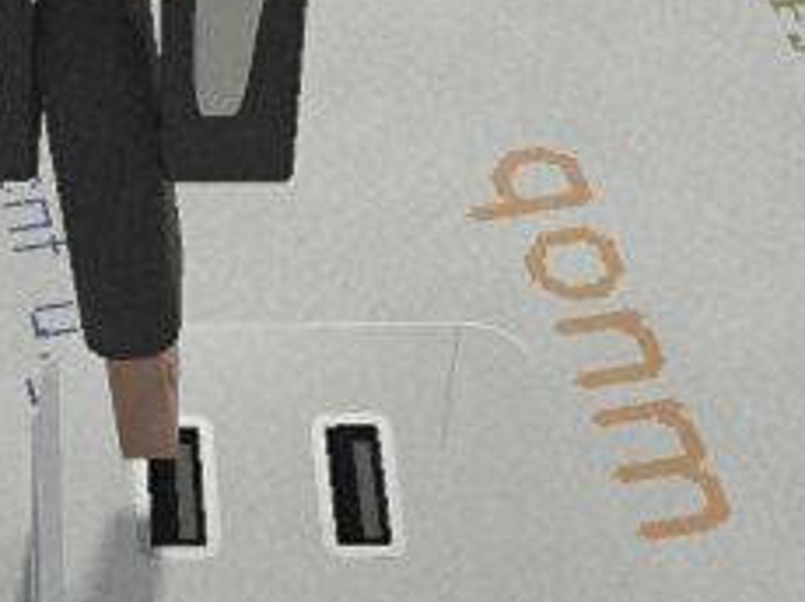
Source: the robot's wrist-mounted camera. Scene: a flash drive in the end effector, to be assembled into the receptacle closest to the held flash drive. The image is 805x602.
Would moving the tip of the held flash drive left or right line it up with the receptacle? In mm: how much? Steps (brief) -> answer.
Tip at (151, 408), receptacle at (175, 486)
Gap along the axis ≈ 10.1 mm
Pushed straight in, it lands at (145, 474)
Its miss has a component of 31.5 px left
Scale that way ≈ 11.68 px/mm
Offset = 31.5 / 11.68 = 2.7 mm
Final answer: right, 2.7 mm

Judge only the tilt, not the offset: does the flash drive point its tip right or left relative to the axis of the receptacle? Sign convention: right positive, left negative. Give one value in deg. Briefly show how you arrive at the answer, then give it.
Tip at (151, 408)
30 mm back along its center line: (105, 110)
If it were straight, that would be at (174, 165)
The difference has a component of 75.5 px left
At about 14.2 px/mm, that's 75.5 / 14.2 = 5.3 mm
Its tail end leans asin(5.3 / 30) = 10° that way, so its tip points right
Final answer: 10

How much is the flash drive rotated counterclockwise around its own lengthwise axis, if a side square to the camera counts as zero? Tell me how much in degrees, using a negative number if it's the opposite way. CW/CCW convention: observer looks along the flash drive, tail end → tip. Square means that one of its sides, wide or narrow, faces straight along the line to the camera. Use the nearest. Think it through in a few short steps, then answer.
Across its tip, its midline runs from (124, 410) to (178, 406)
Square to the camera, that would run from (124, 412) to (178, 404)
So it's rolled about 8° clockwise
Final answer: -8

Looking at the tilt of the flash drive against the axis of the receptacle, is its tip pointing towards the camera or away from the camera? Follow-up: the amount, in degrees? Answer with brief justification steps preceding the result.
Tip at (151, 408)
30 mm back along its center line: (105, 110)
If it were straight, that would be at (174, 165)
The difference has a component of 58.1 px away from the camera
At about 10.77 px/mm, that's 58.1 / 10.77 = 5.4 mm
Its tail end leans asin(5.4 / 30) = 10° that way, so its tip points towards the camera
Final answer: towards, 10 deg

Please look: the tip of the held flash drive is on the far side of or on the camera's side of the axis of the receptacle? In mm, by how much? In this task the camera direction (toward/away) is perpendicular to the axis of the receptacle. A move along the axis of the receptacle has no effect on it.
far side, 0.9 mm
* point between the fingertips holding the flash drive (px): (100, 146)
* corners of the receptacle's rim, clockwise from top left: (144, 426), (199, 426), (208, 548), (150, 548)
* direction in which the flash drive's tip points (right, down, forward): [0.15, 0.68, 0.72]
